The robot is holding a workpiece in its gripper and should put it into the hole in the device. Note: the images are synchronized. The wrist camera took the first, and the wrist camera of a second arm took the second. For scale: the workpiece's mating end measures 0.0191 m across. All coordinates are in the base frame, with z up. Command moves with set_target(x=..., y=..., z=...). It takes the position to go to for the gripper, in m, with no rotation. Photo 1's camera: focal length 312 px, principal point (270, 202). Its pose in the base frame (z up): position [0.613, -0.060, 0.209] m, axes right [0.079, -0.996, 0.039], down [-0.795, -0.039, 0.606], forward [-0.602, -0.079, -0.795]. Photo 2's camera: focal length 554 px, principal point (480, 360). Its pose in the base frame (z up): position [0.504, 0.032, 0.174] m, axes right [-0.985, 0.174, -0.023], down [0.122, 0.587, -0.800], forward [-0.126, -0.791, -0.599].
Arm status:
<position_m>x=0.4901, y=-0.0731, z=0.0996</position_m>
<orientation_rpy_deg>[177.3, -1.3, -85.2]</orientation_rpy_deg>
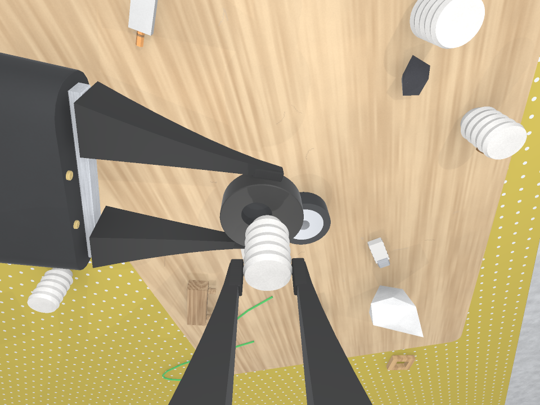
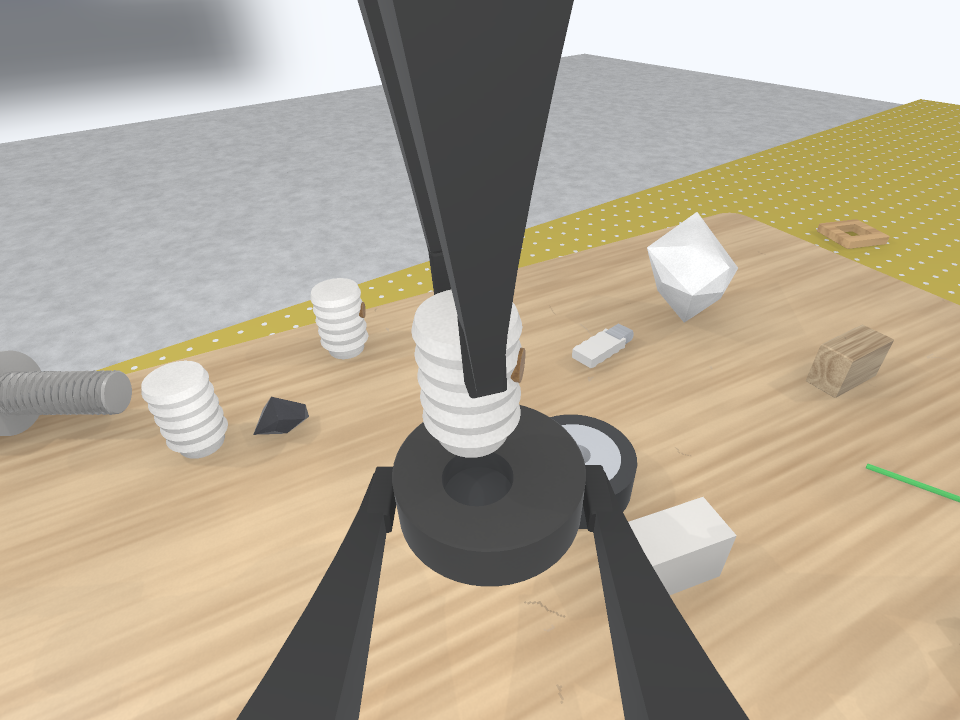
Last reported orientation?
[177.3, -1.3, -85.2]

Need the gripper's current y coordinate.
-0.0731 m
